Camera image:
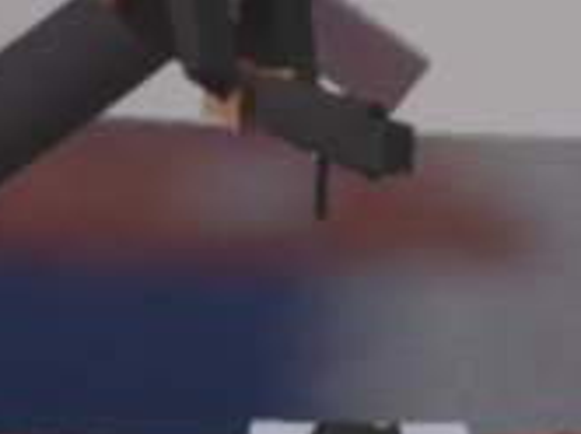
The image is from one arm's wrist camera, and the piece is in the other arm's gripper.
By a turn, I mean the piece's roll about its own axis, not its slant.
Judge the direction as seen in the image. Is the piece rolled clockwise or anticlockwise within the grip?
anticlockwise

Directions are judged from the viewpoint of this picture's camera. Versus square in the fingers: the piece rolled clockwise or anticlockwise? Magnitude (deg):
anticlockwise, 29 deg

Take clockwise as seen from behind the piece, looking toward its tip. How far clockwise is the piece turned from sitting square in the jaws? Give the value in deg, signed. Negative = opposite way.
29

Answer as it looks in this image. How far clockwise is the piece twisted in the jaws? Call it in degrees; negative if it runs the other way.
-29
